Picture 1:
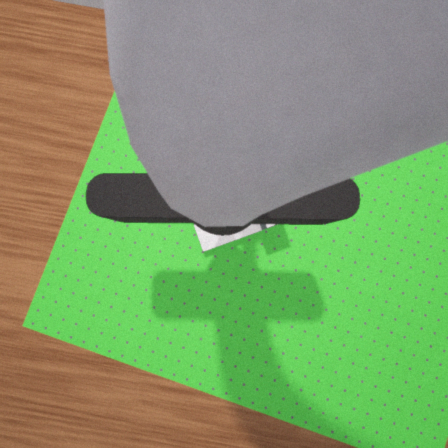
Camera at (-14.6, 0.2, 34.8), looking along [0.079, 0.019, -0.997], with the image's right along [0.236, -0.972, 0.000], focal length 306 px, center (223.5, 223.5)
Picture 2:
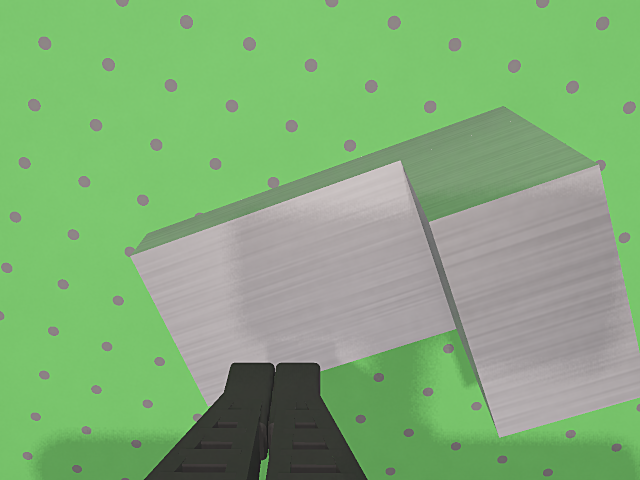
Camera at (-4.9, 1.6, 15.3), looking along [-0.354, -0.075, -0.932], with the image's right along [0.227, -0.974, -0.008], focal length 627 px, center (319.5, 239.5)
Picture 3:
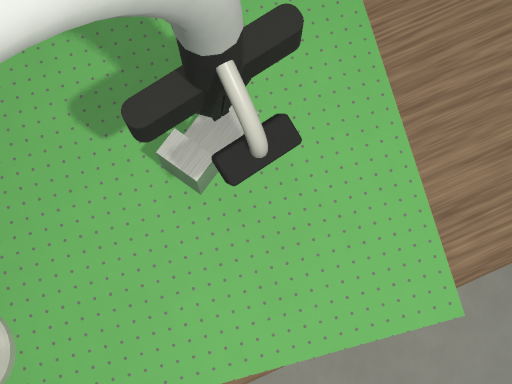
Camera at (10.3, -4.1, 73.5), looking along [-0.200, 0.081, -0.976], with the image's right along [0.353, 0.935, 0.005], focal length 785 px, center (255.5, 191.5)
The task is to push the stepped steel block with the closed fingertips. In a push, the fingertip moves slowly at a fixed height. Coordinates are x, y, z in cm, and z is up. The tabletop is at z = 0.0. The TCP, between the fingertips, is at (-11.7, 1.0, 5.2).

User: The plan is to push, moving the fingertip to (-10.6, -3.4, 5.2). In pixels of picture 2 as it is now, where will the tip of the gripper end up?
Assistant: (515, 377)

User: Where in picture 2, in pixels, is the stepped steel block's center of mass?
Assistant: (412, 263)

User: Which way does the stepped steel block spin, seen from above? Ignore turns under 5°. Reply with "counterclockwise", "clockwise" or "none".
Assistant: counterclockwise
